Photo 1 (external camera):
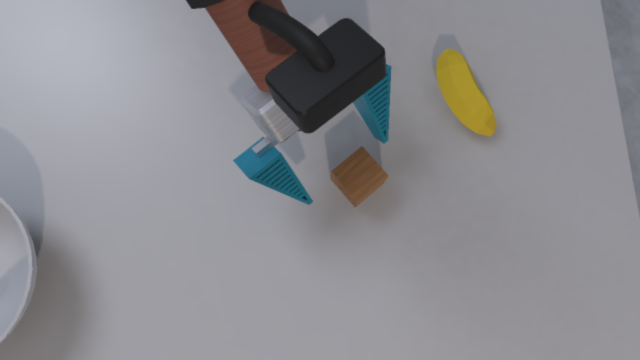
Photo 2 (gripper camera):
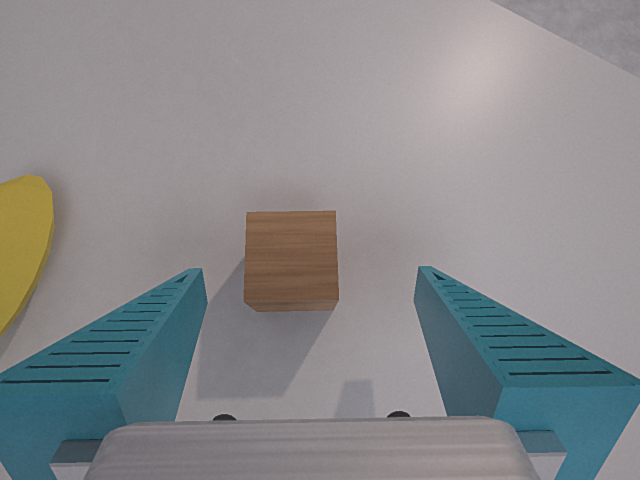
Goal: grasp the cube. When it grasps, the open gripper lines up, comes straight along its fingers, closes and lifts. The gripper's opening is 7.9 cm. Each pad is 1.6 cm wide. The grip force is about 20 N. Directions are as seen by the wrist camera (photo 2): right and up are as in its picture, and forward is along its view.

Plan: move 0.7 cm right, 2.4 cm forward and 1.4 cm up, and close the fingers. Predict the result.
It's held firmly, and lifts cleanly.

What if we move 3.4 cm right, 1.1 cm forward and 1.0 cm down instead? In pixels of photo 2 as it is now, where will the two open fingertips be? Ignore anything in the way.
(298, 306) and (493, 304)

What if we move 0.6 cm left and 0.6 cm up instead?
(189, 268) and (400, 266)

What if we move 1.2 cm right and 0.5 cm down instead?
(237, 299) and (447, 297)

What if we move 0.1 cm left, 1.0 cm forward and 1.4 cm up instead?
(211, 246) and (407, 245)

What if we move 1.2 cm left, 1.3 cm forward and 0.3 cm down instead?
(184, 288) and (378, 286)
